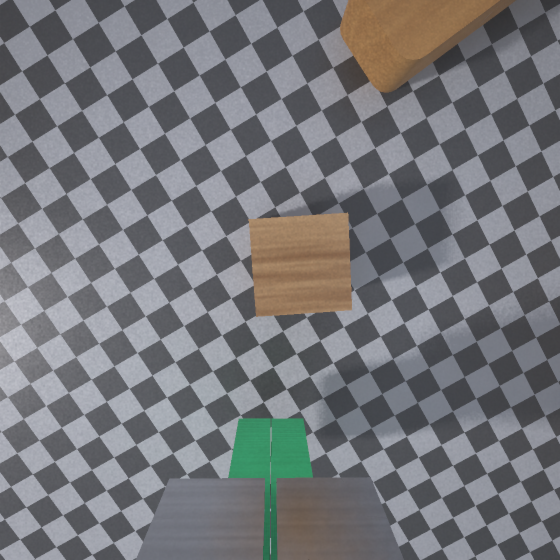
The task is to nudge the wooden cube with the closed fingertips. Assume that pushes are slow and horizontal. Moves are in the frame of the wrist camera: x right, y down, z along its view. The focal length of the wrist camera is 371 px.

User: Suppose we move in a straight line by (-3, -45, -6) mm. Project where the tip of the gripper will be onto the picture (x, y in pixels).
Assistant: (258, 290)

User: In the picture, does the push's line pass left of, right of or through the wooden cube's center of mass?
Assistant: Left of it

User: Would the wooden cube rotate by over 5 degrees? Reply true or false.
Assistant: true

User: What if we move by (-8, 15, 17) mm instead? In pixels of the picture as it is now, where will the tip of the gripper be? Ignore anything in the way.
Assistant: (246, 471)

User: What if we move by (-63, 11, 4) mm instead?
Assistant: (58, 482)
